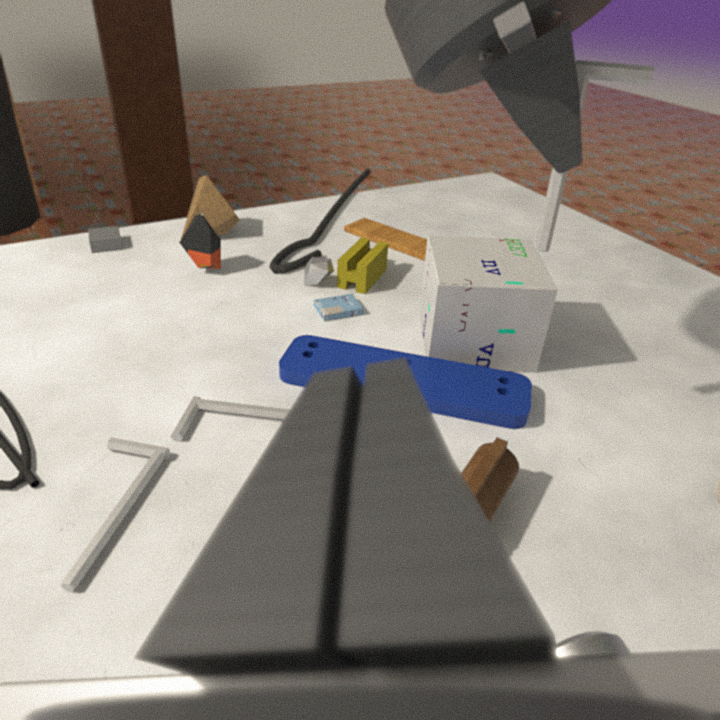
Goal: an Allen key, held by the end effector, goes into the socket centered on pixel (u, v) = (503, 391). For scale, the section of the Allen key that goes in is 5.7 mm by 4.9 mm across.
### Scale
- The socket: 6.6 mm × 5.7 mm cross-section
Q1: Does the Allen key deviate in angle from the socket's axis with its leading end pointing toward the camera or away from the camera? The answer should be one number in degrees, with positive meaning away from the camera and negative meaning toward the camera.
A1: -8
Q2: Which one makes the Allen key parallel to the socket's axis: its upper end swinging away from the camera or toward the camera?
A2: Toward
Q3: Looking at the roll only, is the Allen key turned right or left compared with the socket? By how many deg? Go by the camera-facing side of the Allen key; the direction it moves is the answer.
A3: Can't tell exactly from this view: probably between 20 degrees left and 12 degrees right. I'd look again from closer, or from another side.
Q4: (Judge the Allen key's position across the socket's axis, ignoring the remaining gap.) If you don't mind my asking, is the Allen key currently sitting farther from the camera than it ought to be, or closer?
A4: closer
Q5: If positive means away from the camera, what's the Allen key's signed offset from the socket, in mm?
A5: -3.6 mm
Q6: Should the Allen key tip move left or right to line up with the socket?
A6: Left
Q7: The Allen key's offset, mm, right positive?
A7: 2.6 mm
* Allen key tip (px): [541, 250]
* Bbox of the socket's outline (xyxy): [496, 387, 509, 395]
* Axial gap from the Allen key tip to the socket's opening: 75.0 mm
